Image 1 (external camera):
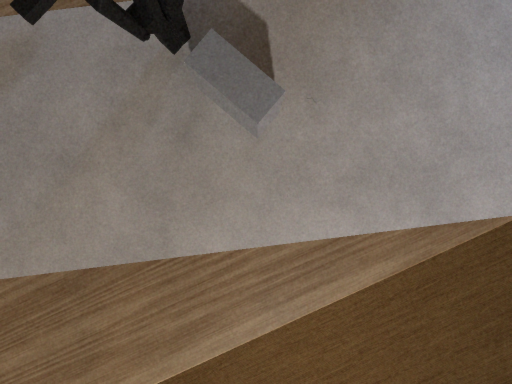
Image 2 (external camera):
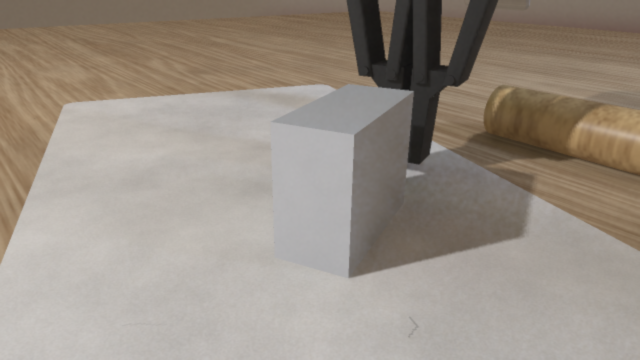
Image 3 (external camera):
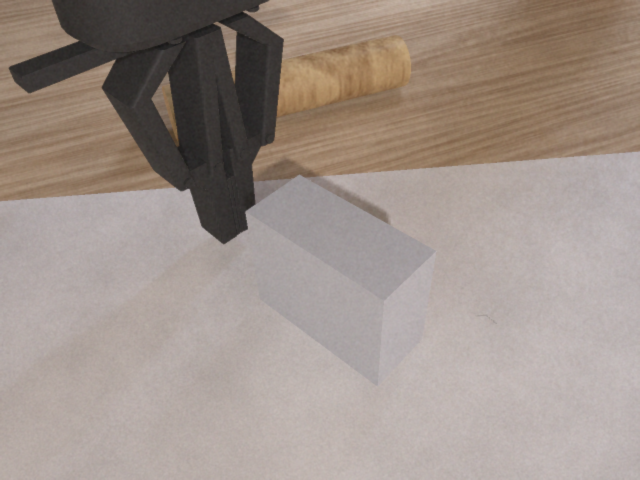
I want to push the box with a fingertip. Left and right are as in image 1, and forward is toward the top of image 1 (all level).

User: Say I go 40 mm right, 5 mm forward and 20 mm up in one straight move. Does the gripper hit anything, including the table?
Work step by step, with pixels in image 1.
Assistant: Path of the gripper's tip: [174, 38] to [217, 19]
Height above the table: 8 mm to 28 mm
Nothing is in the way.
Answer: No.
